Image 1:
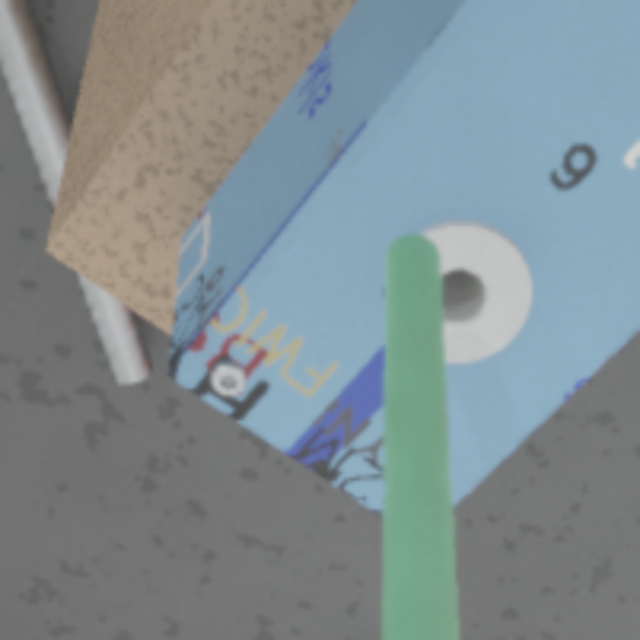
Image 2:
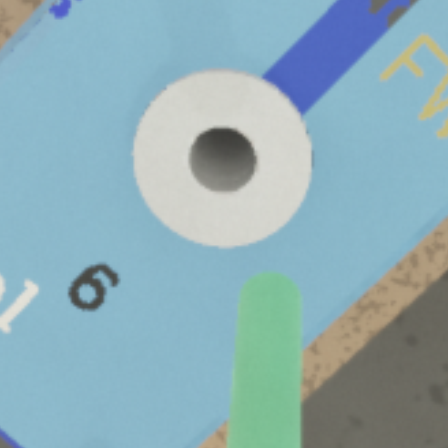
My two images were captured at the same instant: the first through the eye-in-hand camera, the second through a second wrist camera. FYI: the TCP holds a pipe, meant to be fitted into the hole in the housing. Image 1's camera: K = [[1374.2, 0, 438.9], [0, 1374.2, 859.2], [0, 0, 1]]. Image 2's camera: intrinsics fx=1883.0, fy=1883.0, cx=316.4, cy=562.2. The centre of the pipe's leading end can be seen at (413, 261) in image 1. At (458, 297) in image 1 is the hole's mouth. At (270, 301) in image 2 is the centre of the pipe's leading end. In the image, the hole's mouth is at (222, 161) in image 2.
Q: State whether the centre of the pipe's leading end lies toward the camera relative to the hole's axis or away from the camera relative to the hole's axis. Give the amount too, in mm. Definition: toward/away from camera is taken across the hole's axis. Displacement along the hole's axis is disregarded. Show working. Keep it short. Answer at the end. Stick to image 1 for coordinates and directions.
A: Image 1: leading end at (413, 261), hole at (458, 297)
Image 2: leading end at (270, 301), hole at (222, 161)
Let g be the gap along the axis, d the offset away from image 1's camera, and s the offset to the right in image 1
s ≈ -4.6 mm
In image 1 it looks -4.4 mm out along the axis: 0.5 g + 0.87 d + 0.02 s = -4.4
In image 2 it looks 11.4 mm out along the axis: 0.3 g - 0.9 d + 0.31 s = 11.4
Solving: g = 10.2 mm, d = -10.8 mm
Final answer: toward, 10.8 mm
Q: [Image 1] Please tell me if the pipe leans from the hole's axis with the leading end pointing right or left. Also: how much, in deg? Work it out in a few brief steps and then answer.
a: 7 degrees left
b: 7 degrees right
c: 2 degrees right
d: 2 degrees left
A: Leading end at (413, 261)
50 mm back along its center line: (418, 546)
If it were straight, that would be at (443, 561)
The difference has a component of 22.2 px left
At about 11.64 px/mm, that's 22.2 / 11.64 = 1.9 mm
Its back end leans asin(1.9 / 50) = 2° that way, so its leading end points right
Final answer: c
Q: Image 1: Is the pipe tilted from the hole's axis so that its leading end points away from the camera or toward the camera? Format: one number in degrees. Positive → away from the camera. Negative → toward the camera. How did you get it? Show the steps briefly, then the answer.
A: If it were straight, the pipe would be seen about 29° from end-on
It's seen about 27° from end-on
Its back end leans 29 - 27 = 2° toward the camera, so its leading end points away from the camera
Final answer: 2
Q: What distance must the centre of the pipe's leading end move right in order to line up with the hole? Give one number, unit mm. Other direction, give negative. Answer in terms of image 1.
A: 4.6
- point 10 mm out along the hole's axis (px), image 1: (464, 344)
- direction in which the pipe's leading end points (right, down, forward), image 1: [-0.02, -0.77, 0.64]
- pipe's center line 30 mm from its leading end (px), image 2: (263, 445)
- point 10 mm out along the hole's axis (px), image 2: (213, 192)
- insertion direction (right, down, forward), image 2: [0.04, -0.48, 0.88]
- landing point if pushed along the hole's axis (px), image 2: (276, 264)
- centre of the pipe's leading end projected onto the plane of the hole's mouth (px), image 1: (408, 214)
